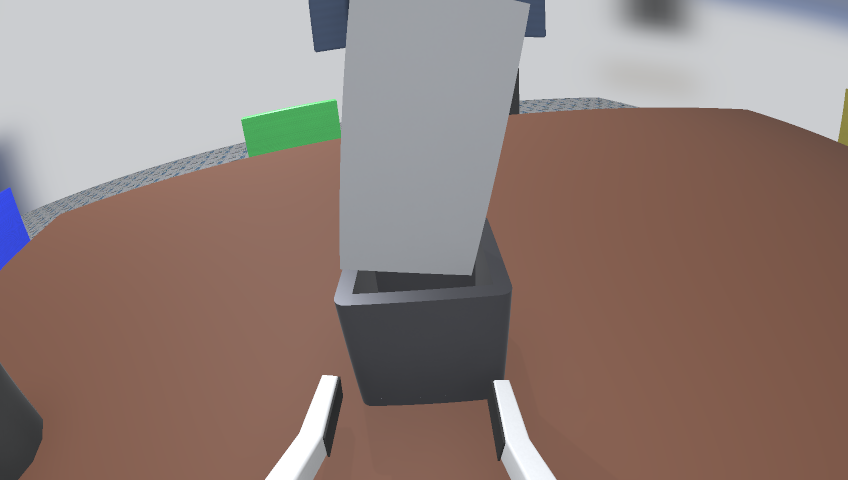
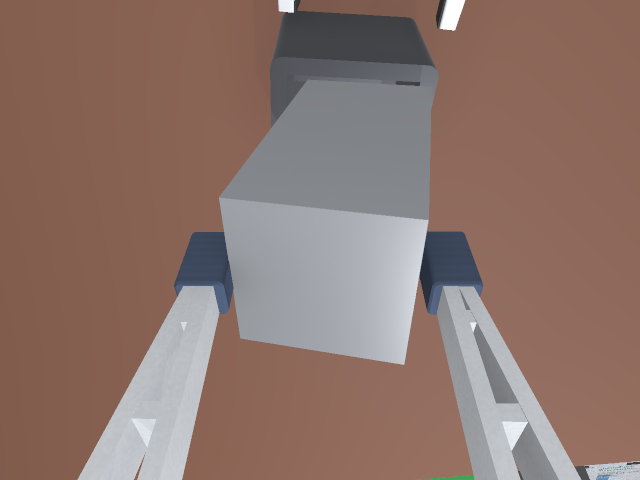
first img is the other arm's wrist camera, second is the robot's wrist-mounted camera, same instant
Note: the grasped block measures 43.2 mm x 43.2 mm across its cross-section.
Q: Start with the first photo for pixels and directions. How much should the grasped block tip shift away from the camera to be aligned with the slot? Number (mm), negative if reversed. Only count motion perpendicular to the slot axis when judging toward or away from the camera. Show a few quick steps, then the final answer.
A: The first photo: tip at [404, 235], slot at [421, 253]
The second photo: tip at [364, 141], slot at [347, 138]
Let g be the gap along the axis, d the offset away from the first photo's camera, and s the offset to the right in the first photo
s ≈ -5.9 mm
In the first photo it looks 7.1 mm out along the axis: 0.86 g + 0.51 d + 0.01 s = 7.1
In the second photo it looks 1.7 mm out along the axis: 0.49 g + 0.87 d - 0.08 s = 1.7
Solving: g = 11.2 mm, d = -4.9 mm
Answer: 4.9
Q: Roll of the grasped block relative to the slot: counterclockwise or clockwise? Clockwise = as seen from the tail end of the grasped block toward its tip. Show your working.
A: Across its tip, its midline runs from [345, 232] to [461, 238]
Matched to the slot, that would run from [346, 230] to [461, 241]
So it's rolled about 4° counterclockwise
Answer: Counterclockwise
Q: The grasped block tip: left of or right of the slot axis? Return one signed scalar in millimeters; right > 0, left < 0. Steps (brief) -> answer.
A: Tip at [404, 235], slot at [421, 253]
Gap along the axis ≈ 11.3 mm
Pushed straight in, it lands at [407, 261]
Its miss has a component of 15.2 px left
Scale that way ≈ 2.56 px/mm
Offset = 15.2 / 2.56 = 5.9 mm
Answer: -5.9
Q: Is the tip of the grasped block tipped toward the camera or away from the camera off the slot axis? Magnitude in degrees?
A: Away, 6°
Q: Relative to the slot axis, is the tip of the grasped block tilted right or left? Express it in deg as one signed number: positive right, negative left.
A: -11
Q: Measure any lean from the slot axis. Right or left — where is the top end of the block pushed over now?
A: It is pushed over to the right.
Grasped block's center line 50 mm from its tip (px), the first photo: [420, 102]
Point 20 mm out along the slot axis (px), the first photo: [417, 207]
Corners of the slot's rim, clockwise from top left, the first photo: [367, 229], [474, 221], [493, 284], [352, 294]
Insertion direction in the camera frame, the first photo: [0.07, 0.87, 0.48]
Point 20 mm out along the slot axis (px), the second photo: [349, 165]
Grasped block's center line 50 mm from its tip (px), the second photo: [343, 210]
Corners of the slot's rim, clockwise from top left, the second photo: [287, 74], [420, 82], [397, 191], [286, 185]
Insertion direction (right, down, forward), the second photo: [0.02, -0.68, 0.74]
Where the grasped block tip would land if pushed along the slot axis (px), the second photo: [363, 126]
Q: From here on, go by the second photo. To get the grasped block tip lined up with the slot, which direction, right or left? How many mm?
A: Left, 6.5 mm
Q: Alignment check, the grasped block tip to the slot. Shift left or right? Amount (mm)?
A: Left, 6.5 mm
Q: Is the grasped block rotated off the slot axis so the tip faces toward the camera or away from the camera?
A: Away
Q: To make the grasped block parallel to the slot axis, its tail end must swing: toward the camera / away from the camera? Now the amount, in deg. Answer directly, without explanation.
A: Away, 8°
